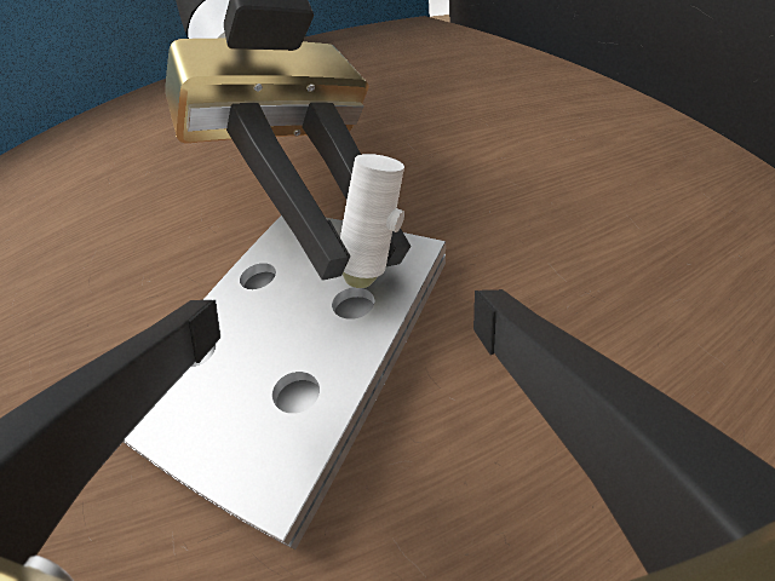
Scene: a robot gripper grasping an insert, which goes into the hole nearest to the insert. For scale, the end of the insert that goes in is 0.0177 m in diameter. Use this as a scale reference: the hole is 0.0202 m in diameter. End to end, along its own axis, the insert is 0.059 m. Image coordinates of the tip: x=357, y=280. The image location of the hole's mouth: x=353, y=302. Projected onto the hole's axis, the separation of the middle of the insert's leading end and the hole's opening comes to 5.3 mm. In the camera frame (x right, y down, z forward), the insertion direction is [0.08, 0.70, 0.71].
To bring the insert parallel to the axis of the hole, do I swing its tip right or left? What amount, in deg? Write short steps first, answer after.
Tip at x=357, y=280
50 mm back along its center line: x=375, y=182
If it were straight, that would be at x=342, y=191
The difference has a component of 35.7 px right
At about 2.44 px/mm, that's 35.7 / 2.44 = 14.6 mm
Its tail end leans asin(14.6 / 50) = 17° that way, so its tip points left
Answer: Right, 17 degrees

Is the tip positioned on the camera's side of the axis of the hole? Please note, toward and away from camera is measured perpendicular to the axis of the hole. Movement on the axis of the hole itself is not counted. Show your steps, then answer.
Tip at x=357, y=280, hole at x=353, y=302
Gap along the axis ≈ 5.3 mm
Pushed straight in, it lands at x=359, y=288
Its miss has a component of 13.0 px away from the camera
Scale that way ≈ 1.49 px/mm
Offset = 13.0 / 1.49 = 8.7 mm
Answer: No

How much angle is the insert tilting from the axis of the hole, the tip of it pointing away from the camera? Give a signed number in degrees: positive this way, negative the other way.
-8

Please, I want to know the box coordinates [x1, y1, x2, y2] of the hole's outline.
[332, 287, 374, 319]

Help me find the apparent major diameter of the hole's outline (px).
43 px

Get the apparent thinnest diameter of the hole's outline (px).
31 px

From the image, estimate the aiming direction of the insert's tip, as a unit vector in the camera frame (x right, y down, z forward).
[-0.18, 0.81, 0.55]

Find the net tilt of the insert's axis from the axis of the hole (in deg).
19 degrees
